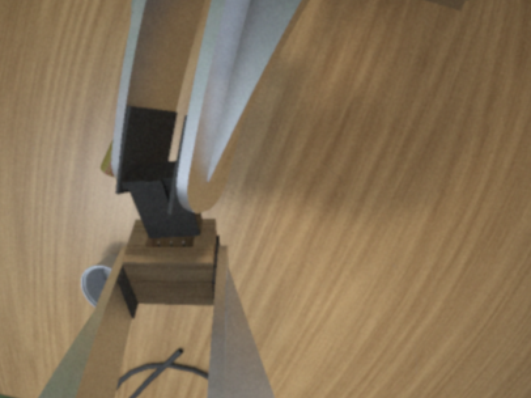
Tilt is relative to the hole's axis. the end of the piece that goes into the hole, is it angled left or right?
right

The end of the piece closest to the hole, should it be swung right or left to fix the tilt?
It should be swung left.

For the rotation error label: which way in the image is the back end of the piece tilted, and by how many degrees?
Left, 5.9°

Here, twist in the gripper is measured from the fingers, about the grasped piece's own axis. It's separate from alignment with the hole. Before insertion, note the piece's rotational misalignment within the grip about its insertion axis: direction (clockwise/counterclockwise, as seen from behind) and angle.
Counterclockwise, 26.9°

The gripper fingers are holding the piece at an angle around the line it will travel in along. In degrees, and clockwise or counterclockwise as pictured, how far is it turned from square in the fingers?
26.9 degrees, counterclockwise

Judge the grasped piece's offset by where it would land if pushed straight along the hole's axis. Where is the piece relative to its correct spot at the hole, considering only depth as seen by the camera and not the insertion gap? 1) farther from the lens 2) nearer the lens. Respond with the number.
2

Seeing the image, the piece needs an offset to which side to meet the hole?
The left
